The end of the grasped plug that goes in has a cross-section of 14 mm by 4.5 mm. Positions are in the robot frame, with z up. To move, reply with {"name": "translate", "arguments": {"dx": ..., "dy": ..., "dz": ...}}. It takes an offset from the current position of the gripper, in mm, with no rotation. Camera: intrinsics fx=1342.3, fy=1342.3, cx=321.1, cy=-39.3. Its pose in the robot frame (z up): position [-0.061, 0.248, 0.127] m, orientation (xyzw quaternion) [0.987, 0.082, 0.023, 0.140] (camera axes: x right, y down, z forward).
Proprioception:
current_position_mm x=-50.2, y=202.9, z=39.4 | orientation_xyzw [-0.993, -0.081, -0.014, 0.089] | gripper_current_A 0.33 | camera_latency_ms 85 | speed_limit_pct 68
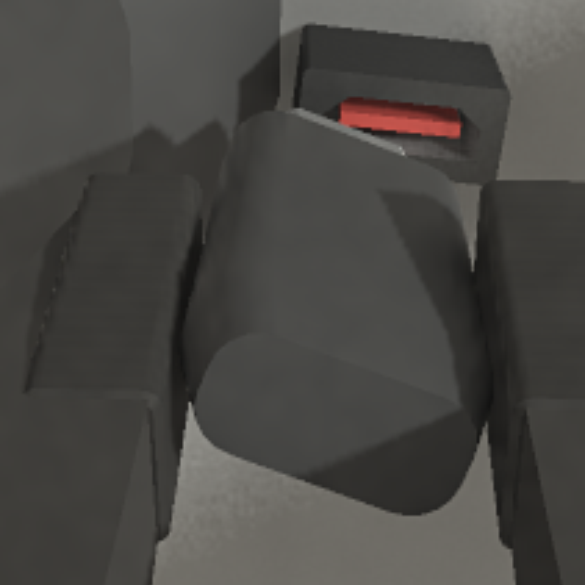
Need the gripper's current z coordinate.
39.4 mm
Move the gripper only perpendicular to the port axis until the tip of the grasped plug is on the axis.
{"name": "translate", "arguments": {"dx": 5.6, "dy": 1.1, "dz": 0.0}}
